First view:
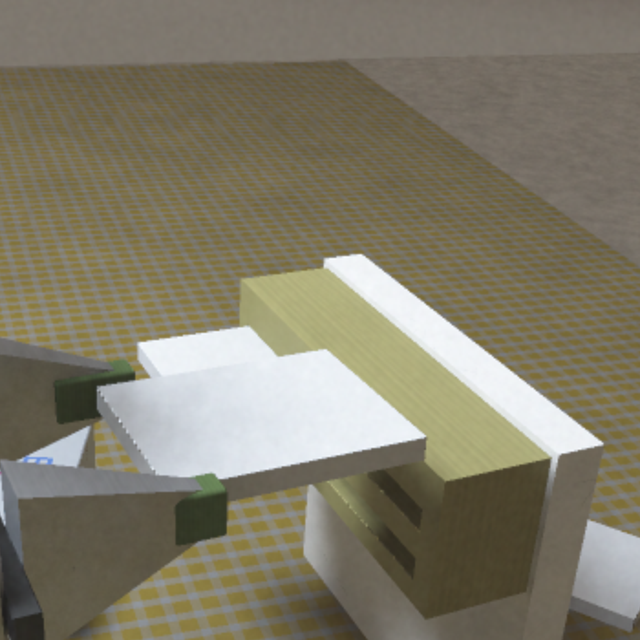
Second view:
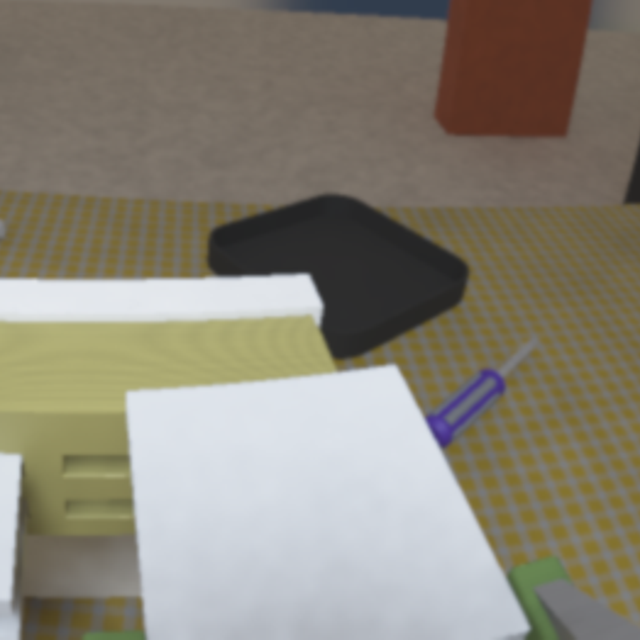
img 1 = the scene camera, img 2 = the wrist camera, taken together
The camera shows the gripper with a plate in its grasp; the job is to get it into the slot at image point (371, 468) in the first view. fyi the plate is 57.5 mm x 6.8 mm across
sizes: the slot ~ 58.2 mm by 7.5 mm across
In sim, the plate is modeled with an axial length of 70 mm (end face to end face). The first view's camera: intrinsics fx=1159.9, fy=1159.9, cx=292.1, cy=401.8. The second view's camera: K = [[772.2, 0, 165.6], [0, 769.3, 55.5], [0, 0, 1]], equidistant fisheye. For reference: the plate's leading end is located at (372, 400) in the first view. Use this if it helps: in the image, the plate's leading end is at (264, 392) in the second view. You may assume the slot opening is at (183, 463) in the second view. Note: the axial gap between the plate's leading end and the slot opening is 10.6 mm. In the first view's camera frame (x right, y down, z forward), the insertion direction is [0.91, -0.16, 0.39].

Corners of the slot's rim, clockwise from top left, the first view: (329, 412), (421, 509), (418, 531), (328, 432)
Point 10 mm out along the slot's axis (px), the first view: (342, 474)
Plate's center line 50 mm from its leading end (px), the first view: (203, 432)
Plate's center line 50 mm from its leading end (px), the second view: (320, 583)
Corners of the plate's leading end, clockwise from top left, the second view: (126, 391), (395, 364), (390, 387), (127, 414)
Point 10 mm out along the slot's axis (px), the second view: (188, 493)
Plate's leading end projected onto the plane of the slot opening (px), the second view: (255, 361)
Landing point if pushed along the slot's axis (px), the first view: (405, 394)
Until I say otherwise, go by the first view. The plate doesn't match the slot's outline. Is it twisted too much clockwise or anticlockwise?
anticlockwise
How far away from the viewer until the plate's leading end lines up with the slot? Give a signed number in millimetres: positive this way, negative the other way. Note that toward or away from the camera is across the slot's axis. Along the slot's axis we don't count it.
+30
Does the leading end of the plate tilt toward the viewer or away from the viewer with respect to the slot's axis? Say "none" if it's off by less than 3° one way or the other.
none
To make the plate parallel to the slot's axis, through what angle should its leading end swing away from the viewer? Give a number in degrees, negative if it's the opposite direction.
0
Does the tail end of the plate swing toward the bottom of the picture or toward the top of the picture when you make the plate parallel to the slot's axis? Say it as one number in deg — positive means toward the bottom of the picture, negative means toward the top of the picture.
0
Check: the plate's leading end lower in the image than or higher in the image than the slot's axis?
Higher
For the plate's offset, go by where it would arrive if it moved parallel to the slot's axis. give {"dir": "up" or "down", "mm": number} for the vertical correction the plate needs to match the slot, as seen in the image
{"dir": "down", "mm": 19}
